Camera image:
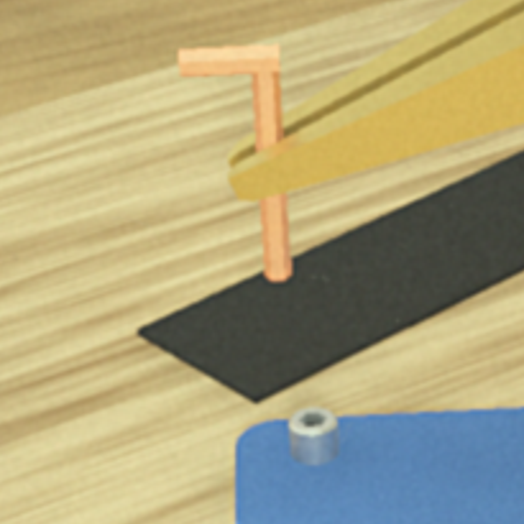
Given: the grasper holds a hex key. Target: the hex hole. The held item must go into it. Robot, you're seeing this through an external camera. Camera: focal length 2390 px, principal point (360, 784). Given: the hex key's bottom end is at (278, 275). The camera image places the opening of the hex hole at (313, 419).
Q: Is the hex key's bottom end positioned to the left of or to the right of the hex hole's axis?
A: left
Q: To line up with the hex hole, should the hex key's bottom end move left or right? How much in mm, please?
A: 3.7 mm right
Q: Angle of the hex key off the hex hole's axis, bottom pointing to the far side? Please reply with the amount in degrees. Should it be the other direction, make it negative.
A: 0
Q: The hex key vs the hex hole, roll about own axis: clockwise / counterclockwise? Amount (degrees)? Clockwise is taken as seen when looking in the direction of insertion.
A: Can't tell exactly from this view: somewhere between 19 degrees clockwise and 24 degrees counterclockwise. I'd look again from closer, or from another side.
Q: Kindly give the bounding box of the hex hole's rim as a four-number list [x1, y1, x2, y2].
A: [299, 412, 326, 426]
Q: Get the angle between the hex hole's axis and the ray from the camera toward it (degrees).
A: 58
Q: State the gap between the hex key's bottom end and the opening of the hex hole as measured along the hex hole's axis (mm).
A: 22.7
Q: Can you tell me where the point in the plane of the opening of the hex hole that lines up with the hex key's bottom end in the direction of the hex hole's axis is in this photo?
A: (286, 417)
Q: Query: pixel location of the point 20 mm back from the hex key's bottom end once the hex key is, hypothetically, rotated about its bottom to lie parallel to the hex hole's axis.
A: (269, 139)
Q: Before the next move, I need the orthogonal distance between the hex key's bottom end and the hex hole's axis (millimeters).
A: 3.8
